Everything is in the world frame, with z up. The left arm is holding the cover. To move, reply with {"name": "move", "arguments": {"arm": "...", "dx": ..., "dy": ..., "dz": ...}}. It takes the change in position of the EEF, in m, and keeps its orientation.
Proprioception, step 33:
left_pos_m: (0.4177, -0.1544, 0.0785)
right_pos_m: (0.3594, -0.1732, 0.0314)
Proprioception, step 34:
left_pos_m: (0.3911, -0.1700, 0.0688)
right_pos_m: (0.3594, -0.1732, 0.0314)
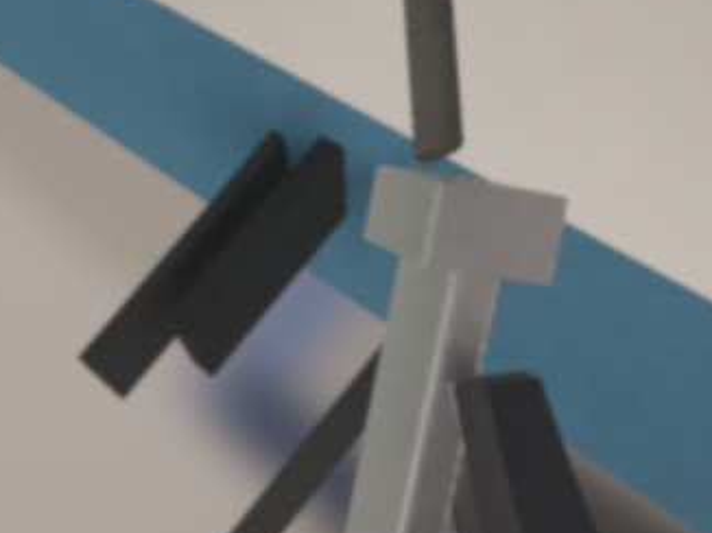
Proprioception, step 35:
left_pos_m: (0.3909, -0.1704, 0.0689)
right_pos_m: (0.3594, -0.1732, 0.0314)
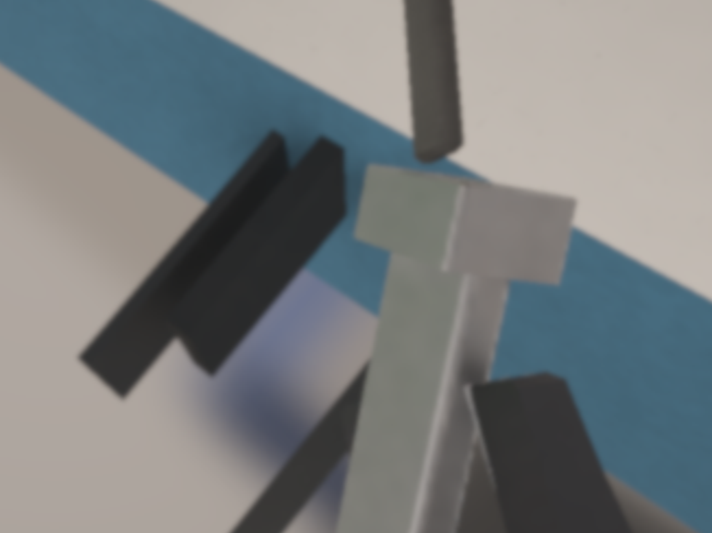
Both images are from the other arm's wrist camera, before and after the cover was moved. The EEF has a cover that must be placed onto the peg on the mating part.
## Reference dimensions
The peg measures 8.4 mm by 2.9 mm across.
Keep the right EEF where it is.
{"name": "move", "arguments": {"arm": "right", "dx": 0.0000, "dy": 0.0000, "dz": 0.0000}}
